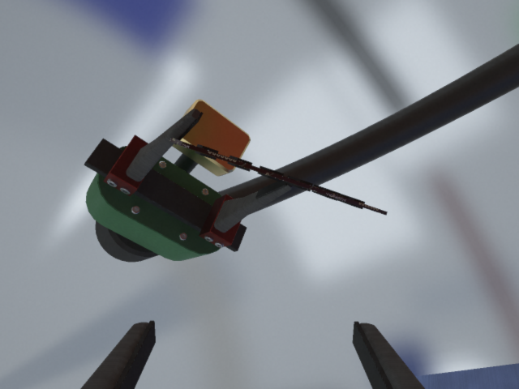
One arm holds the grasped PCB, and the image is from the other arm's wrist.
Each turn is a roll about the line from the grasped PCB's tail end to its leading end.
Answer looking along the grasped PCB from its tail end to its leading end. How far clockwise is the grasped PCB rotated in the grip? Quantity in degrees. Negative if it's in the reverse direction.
16
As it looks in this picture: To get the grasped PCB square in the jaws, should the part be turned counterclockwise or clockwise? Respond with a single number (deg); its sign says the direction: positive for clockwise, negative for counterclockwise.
16
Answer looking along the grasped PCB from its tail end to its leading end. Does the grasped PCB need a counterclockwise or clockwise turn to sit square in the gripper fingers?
Counterclockwise
